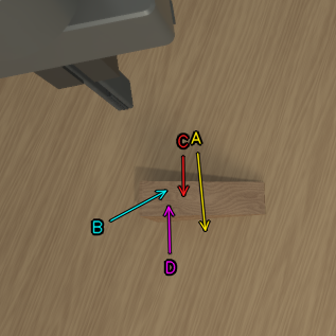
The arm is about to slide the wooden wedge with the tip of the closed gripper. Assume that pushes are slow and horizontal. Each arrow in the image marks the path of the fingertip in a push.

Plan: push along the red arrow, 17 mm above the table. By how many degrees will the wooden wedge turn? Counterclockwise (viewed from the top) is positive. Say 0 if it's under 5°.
16
